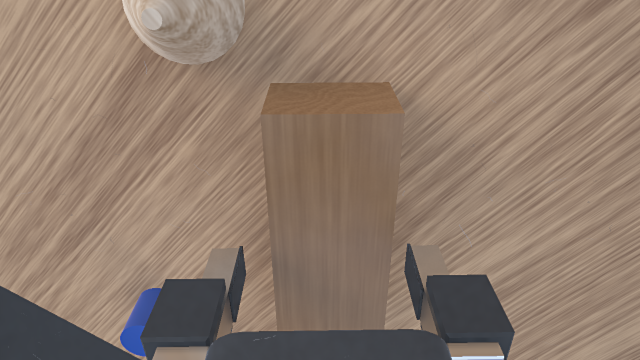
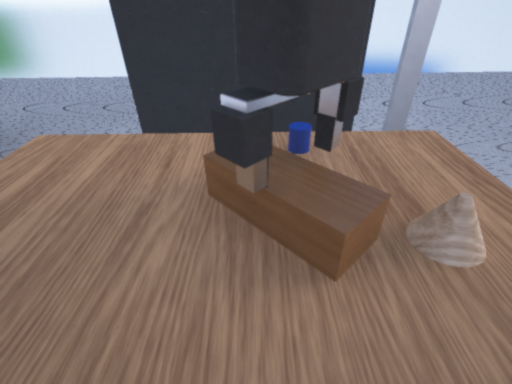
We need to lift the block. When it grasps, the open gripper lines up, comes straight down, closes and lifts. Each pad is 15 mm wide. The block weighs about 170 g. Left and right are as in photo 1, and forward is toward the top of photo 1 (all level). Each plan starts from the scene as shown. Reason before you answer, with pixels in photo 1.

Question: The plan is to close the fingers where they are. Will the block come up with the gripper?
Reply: Open fingertips: (244, 259) and (405, 257)
Their height above the table: 46 mm
Way in: clear.
Between the pads: nothing. They close 7 mm short of it.
Answer: No

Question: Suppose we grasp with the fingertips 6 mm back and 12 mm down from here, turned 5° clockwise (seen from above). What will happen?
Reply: Open fingertips: (248, 247) and (397, 255)
Their height above the table: 34 mm
Way in: clear.
The fingers overlap it by 5 mm from their tips.
Width at the pads: 54 mm
Once gripped, the pads press on it head-on.
Weight: about 170 g
Center of mass: (330, 229), 2 mm horizontally from the middle of where it's gripped
The pads can hold that.
Answer: It's held firmly, and lifts cleanly.

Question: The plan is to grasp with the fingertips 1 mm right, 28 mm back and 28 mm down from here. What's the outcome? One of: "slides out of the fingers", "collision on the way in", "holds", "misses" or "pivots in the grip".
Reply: Open fingertips: (259, 266) and (392, 264)
Their height above the table: 18 mm
Way in: clear.
The fingers overlap it by 21 mm from their tips.
Width at the pads: 52 mm
Once gripped, the pads press on it head-on.
Weight: about 170 g
Center of mass: (330, 229), 24 mm horizontally from the middle of where it's gripped
The pads can hold that.
Answer: holds

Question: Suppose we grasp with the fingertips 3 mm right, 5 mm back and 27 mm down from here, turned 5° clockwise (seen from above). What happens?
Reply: Open fingertips: (260, 225) and (401, 233)
Their height above the table: 19 mm
Way in: clear.
The fingers overlap it by 20 mm from their tips.
Width at the pads: 53 mm
Once gripped, the pads press on it about 5° from head-on.
Weight: about 170 g
Center of mass: (330, 229), 1 mm horizontally from the middle of where it's gripped
The pads can hold that.
Answer: It's held firmly, and lifts cleanly.

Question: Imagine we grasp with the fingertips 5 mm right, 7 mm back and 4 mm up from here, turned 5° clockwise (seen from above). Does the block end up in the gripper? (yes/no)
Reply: Open fingertips: (257, 273) and (417, 281)
Their height above the table: 51 mm
Way in: clear.
Between the pads: nothing. They close 11 mm short of it.
Answer: no
